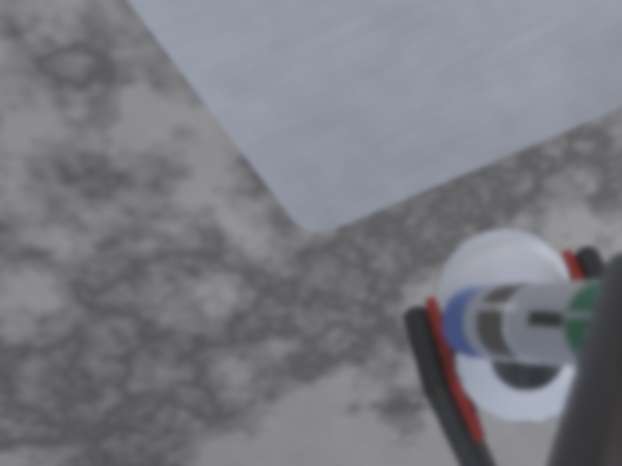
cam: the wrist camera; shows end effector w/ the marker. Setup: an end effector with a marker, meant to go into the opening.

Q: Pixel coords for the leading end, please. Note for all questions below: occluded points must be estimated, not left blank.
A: (475, 321)
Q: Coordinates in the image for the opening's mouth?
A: (528, 355)
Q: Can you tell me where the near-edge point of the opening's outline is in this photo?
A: (518, 321)
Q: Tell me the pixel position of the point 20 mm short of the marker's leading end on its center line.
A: (525, 322)
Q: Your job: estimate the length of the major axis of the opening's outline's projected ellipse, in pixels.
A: 76
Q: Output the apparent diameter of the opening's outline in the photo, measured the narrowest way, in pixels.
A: 71
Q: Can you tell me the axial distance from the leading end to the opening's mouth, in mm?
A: 5
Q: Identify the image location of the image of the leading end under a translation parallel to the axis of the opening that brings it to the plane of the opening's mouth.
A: (473, 314)
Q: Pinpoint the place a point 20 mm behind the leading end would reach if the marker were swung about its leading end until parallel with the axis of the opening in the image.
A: (482, 354)
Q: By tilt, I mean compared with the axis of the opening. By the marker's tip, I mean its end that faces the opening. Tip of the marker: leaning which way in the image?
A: Left
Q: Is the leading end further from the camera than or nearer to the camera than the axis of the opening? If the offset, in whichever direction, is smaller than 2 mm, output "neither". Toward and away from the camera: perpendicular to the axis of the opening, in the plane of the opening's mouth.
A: nearer
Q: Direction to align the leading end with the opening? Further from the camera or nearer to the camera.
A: further
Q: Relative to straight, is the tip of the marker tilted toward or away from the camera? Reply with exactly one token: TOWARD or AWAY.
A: AWAY
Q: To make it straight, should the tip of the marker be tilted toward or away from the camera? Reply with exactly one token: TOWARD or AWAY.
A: TOWARD
